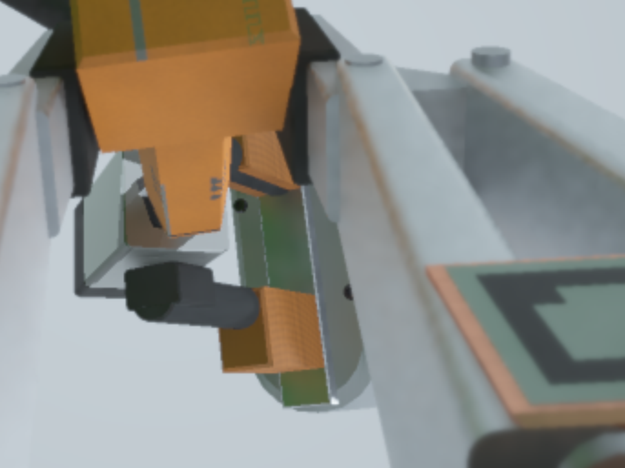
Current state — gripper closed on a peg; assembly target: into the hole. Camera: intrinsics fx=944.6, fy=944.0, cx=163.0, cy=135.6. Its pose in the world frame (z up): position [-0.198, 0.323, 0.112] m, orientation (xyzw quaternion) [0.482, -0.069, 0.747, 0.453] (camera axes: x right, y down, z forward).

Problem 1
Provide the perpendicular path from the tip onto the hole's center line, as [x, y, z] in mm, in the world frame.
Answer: [5.7, 2.6, 0.6]
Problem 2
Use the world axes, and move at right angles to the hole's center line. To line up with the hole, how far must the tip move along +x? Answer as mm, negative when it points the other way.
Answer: 6
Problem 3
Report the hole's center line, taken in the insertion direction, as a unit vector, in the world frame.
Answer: [0.35, -0.87, 0.35]
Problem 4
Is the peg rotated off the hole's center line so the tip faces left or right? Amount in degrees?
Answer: 19.8° right
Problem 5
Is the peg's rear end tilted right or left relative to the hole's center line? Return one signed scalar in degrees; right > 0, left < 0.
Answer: -19.8
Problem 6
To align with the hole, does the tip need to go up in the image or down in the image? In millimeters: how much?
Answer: 6 mm up
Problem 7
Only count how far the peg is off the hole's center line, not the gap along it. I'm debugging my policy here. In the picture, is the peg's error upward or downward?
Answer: Downward
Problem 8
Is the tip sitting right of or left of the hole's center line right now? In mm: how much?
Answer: 1 mm left
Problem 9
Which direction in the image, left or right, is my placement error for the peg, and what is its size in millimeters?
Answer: Left, 1 mm
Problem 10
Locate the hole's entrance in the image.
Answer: (176, 195)
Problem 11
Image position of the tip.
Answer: (189, 201)
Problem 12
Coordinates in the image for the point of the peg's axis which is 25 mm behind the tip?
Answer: (187, 162)
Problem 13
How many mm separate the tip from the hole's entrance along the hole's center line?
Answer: 14 mm
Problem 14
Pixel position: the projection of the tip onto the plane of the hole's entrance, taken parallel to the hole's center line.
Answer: (170, 219)
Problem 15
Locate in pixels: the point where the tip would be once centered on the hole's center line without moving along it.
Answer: (195, 176)
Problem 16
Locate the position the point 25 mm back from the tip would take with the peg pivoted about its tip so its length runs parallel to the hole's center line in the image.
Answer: (229, 164)
